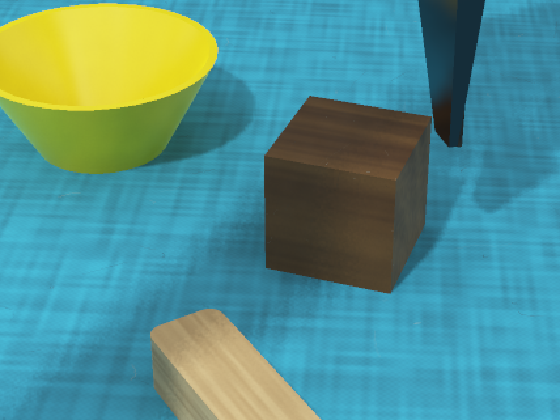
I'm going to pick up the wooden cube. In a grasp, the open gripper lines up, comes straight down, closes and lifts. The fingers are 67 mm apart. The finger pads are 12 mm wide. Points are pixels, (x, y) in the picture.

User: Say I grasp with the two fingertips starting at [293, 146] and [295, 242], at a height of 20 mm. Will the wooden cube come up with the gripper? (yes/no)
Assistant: yes
